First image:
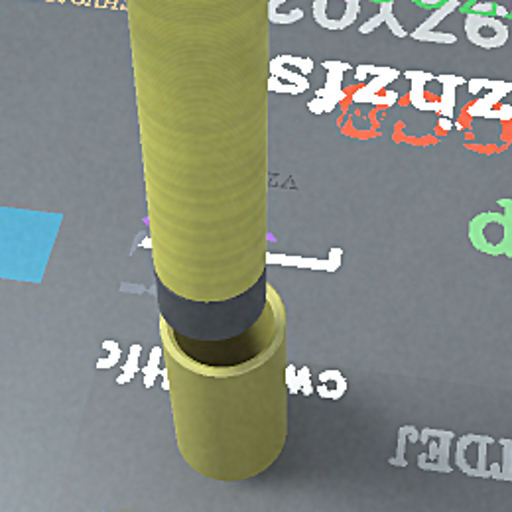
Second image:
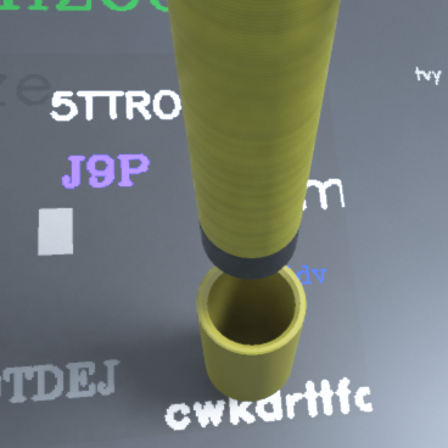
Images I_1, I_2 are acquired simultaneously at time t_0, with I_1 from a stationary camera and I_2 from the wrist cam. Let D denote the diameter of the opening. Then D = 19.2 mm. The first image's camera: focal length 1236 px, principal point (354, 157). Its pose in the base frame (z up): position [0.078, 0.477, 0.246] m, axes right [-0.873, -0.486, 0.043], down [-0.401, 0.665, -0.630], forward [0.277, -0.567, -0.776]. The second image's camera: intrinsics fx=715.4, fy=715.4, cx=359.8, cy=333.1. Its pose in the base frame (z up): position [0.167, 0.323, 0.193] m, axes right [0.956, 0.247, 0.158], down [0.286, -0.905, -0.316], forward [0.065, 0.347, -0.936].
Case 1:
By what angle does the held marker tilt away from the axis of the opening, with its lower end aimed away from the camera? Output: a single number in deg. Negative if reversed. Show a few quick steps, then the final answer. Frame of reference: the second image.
Lower end at (249, 236)
50 mm back along its center line: (252, 85)
If it were straight, that would be at (254, 69)
The difference has a component of 15.9 px closer to the camera
At about 6.33 px/mm, that's 15.9 / 6.33 = 2.5 mm
Its upper end leans asin(2.5 / 50) = 3° that way, so its lower end points farther from the camera
Answer: +3

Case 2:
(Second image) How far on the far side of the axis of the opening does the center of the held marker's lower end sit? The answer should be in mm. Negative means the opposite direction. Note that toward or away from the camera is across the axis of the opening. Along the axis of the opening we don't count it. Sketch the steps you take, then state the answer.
The second image: lower end at (249, 236), opening at (251, 302)
The first image: lower end at (212, 298), opening at (223, 319)
Let g be the gap along the axis, d the offset away from the second image's camera, and s the offset to the right in the second image
s ≈ -0.9 mm
In the second image it looks 12.9 mm out along the axis: 0.36 g + 0.93 d + 0.01 s = 12.9
In the first image it looks 3.8 mm out along the axis: 0.53 g - 0.79 d + 0.31 s = 3.8
Solving: g = 18.0 mm, d = 6.9 mm
Answer: +6.9
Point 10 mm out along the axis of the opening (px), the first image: (221, 290)
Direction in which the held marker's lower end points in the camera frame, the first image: [-0.06, 0.67, 0.74]
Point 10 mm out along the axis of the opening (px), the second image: (252, 284)
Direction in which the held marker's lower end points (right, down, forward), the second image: [-0.15, 0.27, 0.95]
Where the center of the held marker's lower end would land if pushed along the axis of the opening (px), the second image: (248, 272)
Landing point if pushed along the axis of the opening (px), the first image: (216, 351)
